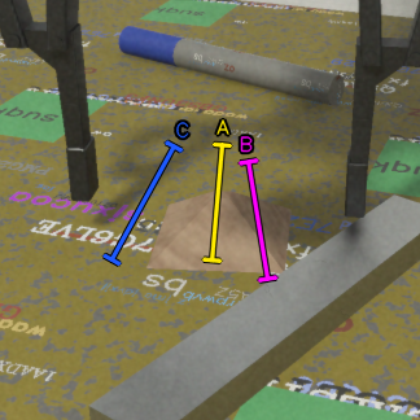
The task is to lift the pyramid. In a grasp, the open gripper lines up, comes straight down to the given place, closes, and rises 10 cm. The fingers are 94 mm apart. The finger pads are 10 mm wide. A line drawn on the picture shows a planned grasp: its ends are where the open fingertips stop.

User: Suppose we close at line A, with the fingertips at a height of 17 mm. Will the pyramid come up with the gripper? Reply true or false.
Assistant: false
